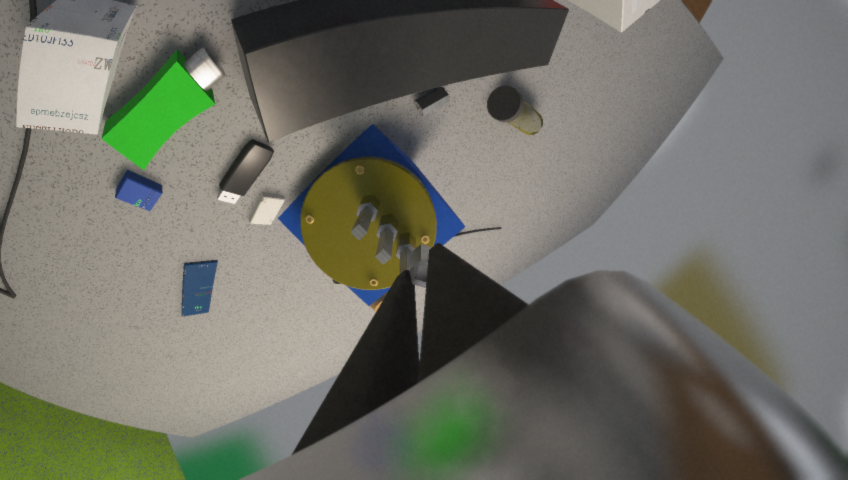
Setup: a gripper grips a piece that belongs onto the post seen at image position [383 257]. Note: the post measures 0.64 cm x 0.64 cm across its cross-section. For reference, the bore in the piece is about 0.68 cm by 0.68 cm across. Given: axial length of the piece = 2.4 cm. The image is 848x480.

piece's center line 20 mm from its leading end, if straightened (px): (426, 273)

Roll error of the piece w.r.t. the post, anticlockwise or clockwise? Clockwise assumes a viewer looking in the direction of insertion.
anticlockwise

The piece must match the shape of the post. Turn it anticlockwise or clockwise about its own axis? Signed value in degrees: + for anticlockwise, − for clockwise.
-30
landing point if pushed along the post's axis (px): (423, 251)

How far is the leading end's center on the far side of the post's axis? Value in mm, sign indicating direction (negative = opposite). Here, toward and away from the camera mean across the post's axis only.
-3.1

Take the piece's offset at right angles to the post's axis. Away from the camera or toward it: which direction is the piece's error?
Toward the camera.
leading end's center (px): (423, 256)

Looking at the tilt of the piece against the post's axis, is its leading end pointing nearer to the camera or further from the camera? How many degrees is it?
further, 3 deg

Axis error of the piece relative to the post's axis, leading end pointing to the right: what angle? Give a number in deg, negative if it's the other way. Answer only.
3
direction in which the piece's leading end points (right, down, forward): [-0.01, -0.26, 0.96]
